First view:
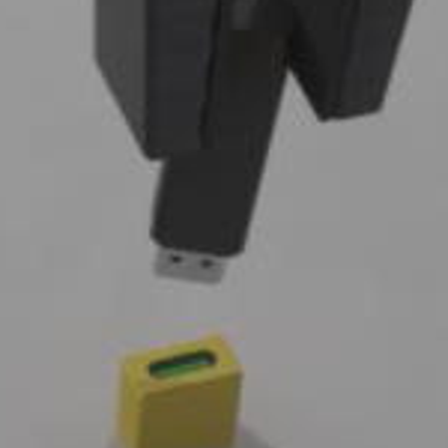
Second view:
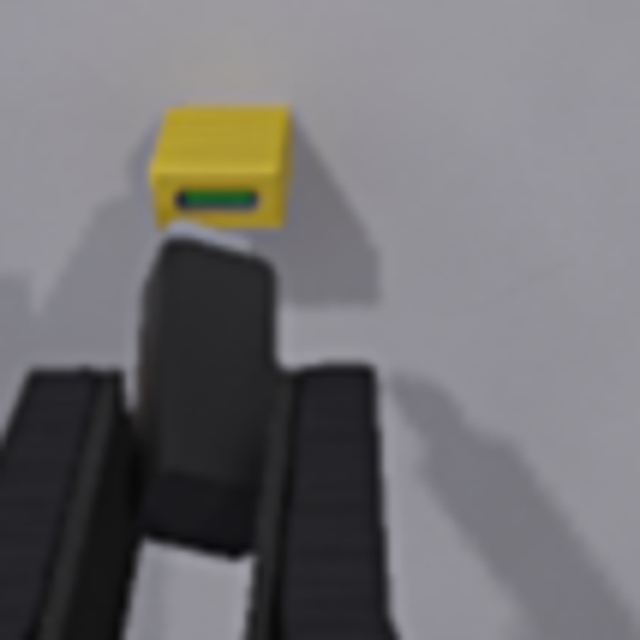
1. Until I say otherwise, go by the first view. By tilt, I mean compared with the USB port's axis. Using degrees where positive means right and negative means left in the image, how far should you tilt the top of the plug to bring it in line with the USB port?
-5°

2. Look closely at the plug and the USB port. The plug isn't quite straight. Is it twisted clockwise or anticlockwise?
clockwise

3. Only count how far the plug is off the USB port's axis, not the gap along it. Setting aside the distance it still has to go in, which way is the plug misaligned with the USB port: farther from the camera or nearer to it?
Farther

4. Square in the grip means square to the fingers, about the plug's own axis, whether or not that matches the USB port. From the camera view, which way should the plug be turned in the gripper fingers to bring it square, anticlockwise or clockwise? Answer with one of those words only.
anticlockwise

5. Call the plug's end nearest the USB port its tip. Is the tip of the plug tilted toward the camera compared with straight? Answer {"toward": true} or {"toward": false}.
{"toward": true}

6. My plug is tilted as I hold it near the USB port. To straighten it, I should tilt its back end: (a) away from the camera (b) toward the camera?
b

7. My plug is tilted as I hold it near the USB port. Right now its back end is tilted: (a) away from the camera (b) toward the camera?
a
